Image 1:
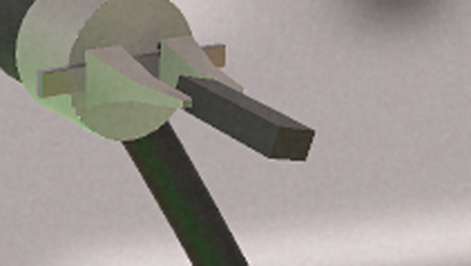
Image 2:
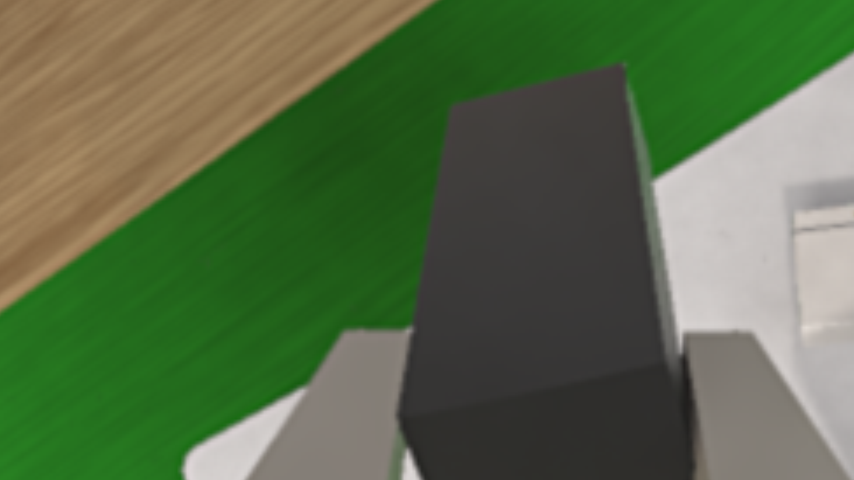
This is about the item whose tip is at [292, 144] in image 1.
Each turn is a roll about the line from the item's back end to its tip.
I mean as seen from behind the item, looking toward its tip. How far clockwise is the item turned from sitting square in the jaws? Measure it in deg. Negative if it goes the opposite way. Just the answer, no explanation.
-15
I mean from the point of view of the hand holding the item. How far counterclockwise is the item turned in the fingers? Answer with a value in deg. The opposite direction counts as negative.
15
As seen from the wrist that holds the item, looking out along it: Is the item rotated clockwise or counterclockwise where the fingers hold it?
counterclockwise
